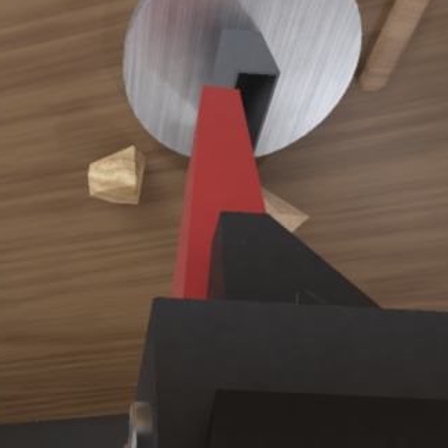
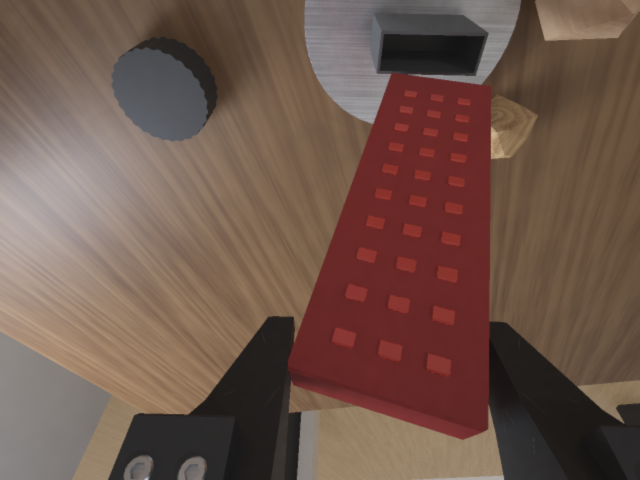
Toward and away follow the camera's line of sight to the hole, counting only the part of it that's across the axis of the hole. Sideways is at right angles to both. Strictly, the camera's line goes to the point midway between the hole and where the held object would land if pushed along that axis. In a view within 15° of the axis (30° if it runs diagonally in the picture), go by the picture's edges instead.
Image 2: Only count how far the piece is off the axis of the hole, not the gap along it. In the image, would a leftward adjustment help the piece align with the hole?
Yes
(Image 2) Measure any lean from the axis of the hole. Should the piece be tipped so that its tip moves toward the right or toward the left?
Its tip should move toward the left.
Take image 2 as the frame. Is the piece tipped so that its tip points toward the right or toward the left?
Its tip points toward the right.
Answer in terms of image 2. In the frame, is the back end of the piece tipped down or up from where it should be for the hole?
down
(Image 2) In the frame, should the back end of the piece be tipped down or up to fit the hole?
up
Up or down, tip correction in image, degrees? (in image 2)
Down 9.5°
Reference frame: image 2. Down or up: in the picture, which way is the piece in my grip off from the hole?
down
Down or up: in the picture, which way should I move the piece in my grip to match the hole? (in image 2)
up
